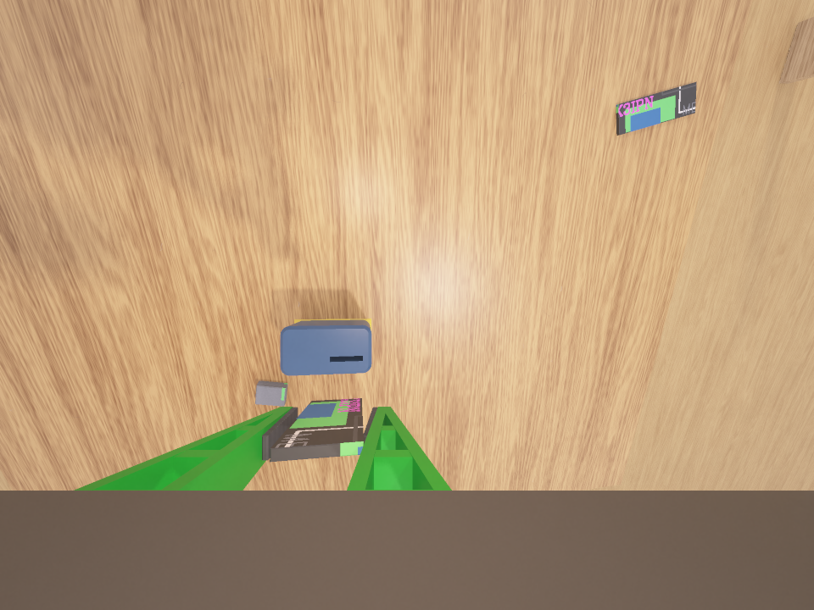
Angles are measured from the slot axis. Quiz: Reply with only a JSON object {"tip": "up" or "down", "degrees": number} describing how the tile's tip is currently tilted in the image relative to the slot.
{"tip": "down", "degrees": 9}
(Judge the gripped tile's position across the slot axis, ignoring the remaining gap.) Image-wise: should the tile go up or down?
Up
